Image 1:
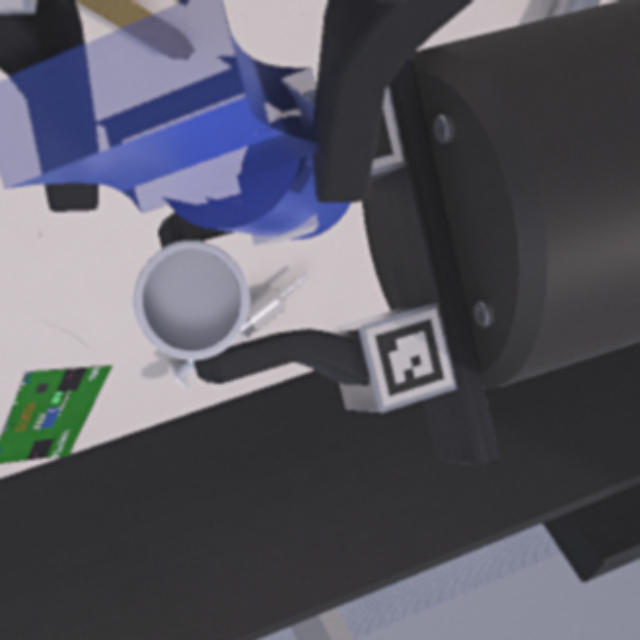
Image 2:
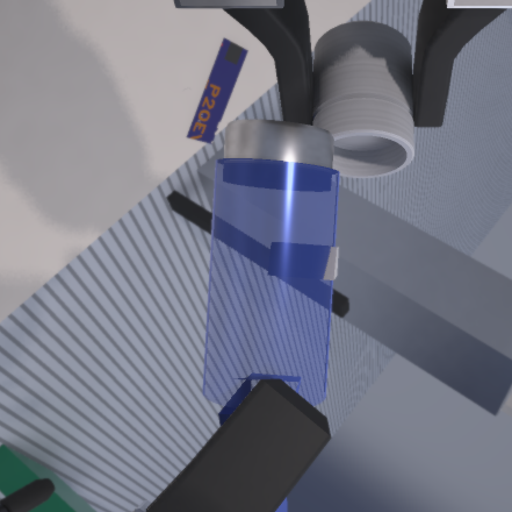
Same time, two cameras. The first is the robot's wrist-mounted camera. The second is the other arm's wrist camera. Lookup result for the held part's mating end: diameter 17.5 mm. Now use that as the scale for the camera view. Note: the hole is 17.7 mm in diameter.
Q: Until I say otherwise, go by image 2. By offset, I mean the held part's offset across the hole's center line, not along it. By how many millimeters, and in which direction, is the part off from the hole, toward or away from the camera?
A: 23.0 mm toward the camera

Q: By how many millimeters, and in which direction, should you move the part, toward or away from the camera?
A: 23.0 mm away from the camera

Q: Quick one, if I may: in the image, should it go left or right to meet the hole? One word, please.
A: right

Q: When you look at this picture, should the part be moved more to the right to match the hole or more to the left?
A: right

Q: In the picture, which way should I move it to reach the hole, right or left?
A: right

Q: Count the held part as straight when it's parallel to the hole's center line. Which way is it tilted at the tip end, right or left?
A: right

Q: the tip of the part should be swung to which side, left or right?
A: left

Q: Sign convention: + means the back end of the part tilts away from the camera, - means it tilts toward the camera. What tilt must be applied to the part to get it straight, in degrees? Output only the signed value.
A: -20

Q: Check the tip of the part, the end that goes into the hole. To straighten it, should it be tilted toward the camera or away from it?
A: Away from it

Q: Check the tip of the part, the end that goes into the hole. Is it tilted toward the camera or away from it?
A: Toward the camera
